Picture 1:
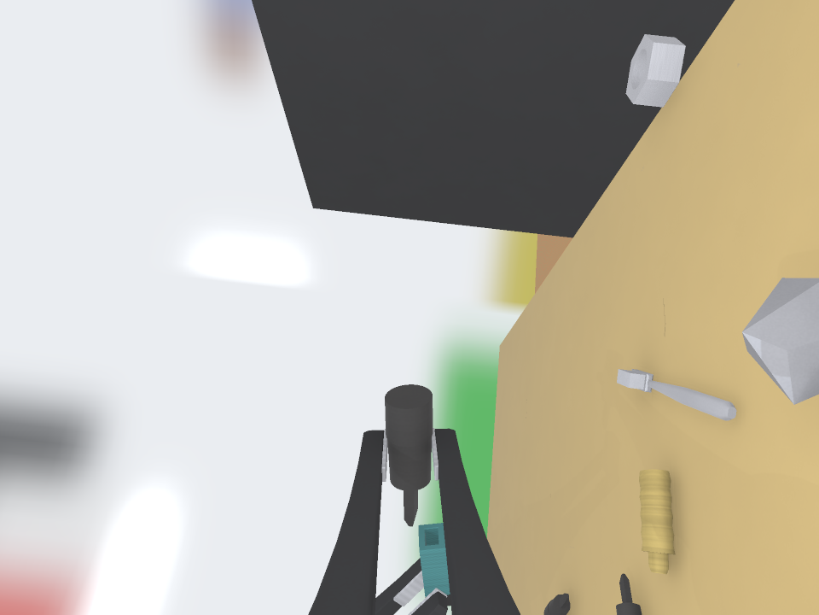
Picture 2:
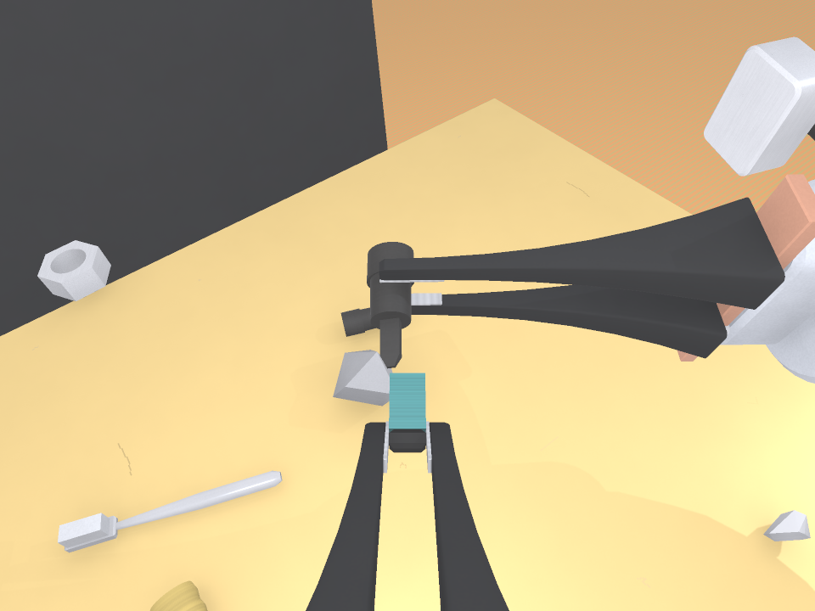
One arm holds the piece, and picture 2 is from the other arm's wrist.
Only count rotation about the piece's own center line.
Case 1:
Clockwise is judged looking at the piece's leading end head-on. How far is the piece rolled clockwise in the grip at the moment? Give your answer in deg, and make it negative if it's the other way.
-12
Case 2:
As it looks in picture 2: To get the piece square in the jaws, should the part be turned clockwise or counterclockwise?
clockwise
